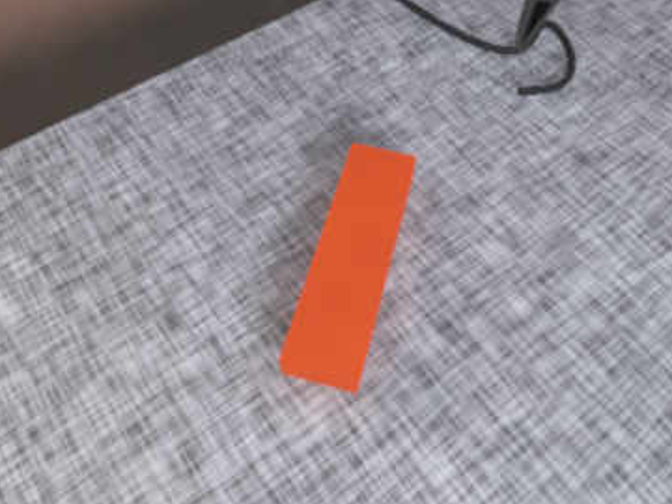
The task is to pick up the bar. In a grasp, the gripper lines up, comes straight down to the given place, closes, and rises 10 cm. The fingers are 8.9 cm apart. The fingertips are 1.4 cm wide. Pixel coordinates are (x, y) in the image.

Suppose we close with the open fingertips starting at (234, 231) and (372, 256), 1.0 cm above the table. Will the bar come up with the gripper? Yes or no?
No
